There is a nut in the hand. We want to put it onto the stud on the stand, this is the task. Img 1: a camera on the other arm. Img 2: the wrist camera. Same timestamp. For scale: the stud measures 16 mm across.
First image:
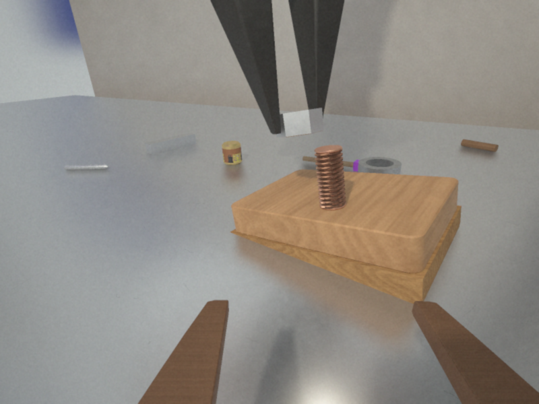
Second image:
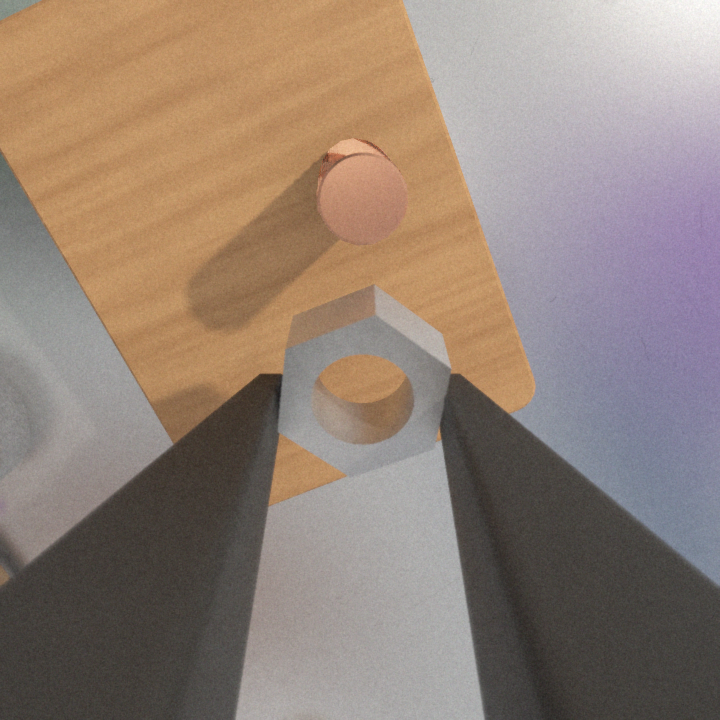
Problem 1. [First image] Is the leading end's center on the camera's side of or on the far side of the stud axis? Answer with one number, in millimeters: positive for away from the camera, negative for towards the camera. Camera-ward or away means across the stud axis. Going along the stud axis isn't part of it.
22.4
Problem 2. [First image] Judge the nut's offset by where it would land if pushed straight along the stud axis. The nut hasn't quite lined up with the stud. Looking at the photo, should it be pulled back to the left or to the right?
It should be pulled back to the right.
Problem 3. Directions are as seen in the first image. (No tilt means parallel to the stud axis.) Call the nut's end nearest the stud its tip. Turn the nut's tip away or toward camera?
away
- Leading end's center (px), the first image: [300, 134]
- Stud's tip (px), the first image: [328, 147]
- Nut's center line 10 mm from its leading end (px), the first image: [298, 117]
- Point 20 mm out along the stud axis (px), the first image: [324, 110]
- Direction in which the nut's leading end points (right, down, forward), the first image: [0.15, 0.96, 0.26]
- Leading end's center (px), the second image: [362, 362]
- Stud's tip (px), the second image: [363, 199]
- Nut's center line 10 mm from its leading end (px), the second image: [362, 390]
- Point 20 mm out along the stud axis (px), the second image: [369, 221]
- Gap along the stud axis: 6.1 mm
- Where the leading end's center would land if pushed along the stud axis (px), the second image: [360, 350]
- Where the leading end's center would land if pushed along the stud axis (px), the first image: [301, 143]
